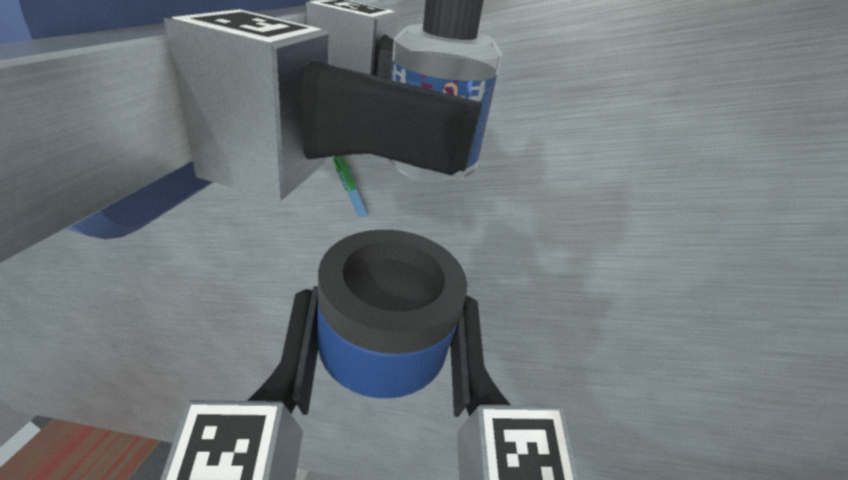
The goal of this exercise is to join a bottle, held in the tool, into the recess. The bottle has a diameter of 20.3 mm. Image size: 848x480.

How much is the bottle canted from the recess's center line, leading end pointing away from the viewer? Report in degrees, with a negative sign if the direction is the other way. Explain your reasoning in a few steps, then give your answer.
Leading end at (431,165)
30 mm back along its center line: (452,14)
If it were straight, that would be at (460,15)
The difference has a component of 0.3 px toward the viewer
At about 0.64 px/mm, that's 0.3 / 0.64 = 0.5 mm
Its tail end leans asin(0.5 / 30) = 1° that way, so its leading end points away from the viewer
Final answer: 1

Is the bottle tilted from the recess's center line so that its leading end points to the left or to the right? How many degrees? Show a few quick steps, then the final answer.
Leading end at (431,165)
30 mm back along its center line: (452,14)
If it were straight, that would be at (460,15)
The difference has a component of 7.9 px to the left
At about 5.57 px/mm, that's 7.9 / 5.57 = 1.4 mm
Its tail end leans asin(1.4 / 30) = 3° that way, so its leading end points to the right
Final answer: 3° right

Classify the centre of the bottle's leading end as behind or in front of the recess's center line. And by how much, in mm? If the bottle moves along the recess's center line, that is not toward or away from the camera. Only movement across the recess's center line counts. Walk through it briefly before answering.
Leading end at (431,165), recess at (394,273)
Gap along the axis ≈ 20.0 mm
Pushed straight in, it lands at (417,236)
Its miss has a component of 40.0 px away from the viewer
Scale that way ≈ 2.6 px/mm
Offset = 40.0 / 2.6 = 15.4 mm
Final answer: 15.4 mm behind

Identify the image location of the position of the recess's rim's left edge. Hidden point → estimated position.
(344,264)

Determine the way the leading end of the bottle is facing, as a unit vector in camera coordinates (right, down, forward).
[-0.12, 0.79, 0.60]
